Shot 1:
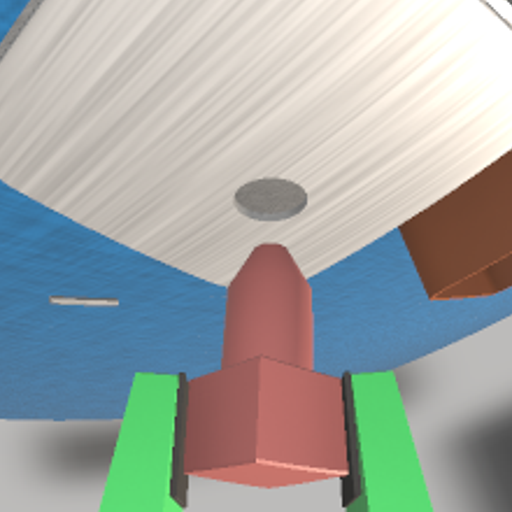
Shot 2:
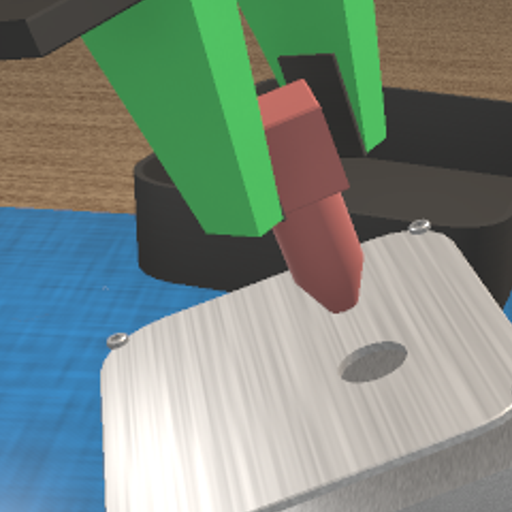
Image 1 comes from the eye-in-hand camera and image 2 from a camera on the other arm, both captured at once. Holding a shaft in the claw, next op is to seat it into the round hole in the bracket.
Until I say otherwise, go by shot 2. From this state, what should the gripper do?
Shift the shaft 2 mm right and 2 mm to the near side. Then push it straight in.
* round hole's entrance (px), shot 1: [270, 200]
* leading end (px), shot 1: [270, 251]
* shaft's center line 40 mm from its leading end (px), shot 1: [264, 444]
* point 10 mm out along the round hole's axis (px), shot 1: [271, 238]
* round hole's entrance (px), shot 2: [372, 361]
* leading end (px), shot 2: [343, 304]
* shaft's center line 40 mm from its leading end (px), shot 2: [277, 136]
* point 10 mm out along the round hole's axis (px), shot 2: [358, 323]
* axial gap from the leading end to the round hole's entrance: 15 mm
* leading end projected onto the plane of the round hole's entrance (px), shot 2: [363, 361]
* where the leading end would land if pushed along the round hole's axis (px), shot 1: [269, 194]
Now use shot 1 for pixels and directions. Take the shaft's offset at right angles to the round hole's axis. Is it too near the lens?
Yes
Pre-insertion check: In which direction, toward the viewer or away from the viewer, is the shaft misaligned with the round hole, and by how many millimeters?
Toward the viewer, 2 mm
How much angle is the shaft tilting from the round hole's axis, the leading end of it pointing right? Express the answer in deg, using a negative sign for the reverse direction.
+2
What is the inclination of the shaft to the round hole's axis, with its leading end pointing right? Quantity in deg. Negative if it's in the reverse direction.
+2
